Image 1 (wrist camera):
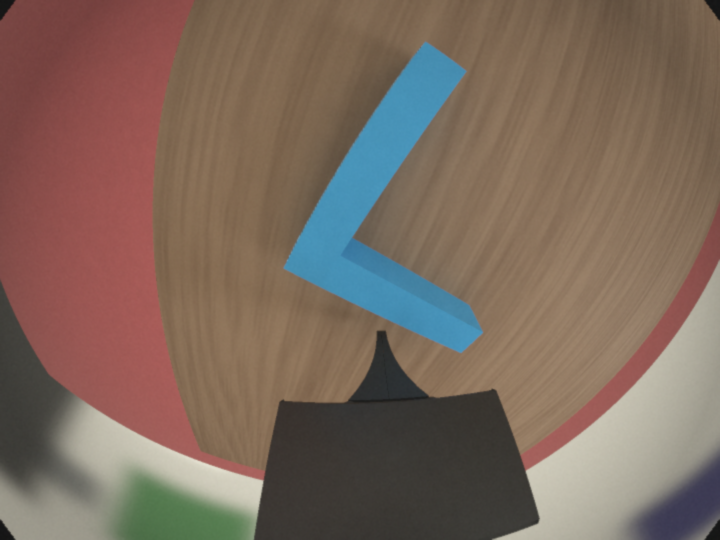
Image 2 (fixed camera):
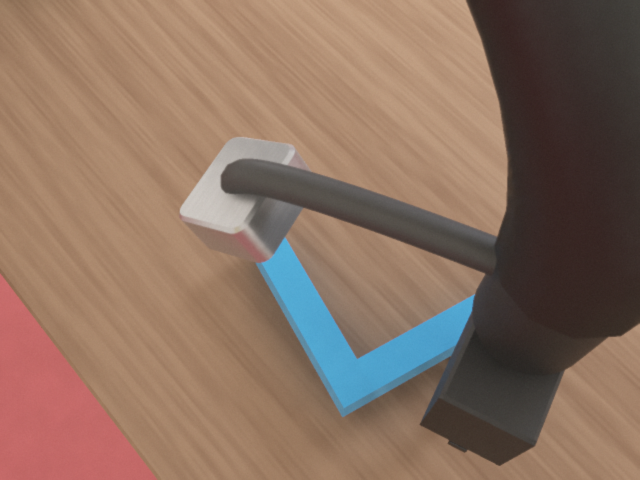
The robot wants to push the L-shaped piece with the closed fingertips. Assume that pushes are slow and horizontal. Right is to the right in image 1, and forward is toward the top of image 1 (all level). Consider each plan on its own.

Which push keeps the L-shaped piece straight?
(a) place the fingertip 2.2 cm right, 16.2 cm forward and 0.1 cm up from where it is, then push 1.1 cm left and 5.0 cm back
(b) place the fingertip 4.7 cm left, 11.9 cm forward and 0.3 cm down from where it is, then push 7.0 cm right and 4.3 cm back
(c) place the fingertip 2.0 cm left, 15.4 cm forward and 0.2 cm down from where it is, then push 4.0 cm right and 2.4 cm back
(a)

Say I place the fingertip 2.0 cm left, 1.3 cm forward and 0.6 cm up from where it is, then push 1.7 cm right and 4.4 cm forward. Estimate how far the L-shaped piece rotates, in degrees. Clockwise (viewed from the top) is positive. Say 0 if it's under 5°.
0

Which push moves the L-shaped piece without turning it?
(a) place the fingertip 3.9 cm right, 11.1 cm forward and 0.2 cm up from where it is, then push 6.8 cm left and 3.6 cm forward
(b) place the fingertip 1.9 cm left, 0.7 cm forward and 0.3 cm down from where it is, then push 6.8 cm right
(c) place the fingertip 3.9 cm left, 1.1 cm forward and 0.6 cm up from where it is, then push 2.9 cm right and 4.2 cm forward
(c)
